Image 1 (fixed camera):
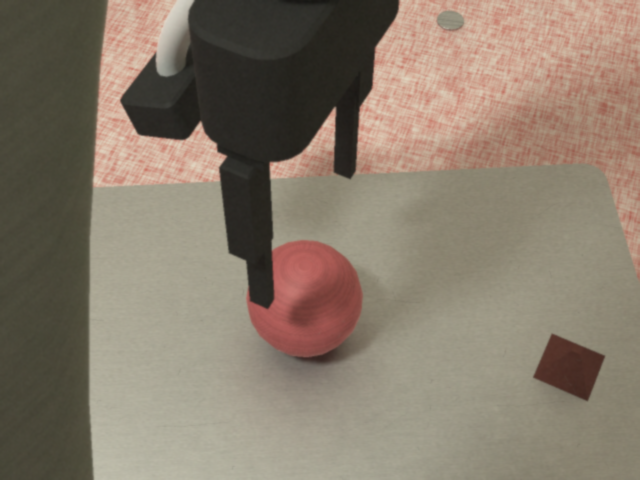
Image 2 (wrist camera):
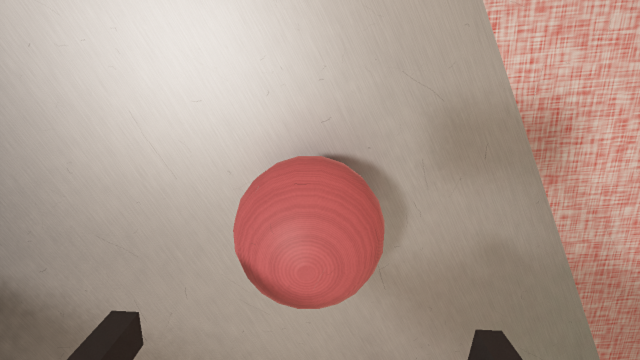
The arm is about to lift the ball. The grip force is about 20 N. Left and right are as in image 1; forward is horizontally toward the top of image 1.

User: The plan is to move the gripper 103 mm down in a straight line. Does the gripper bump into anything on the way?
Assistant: Yes
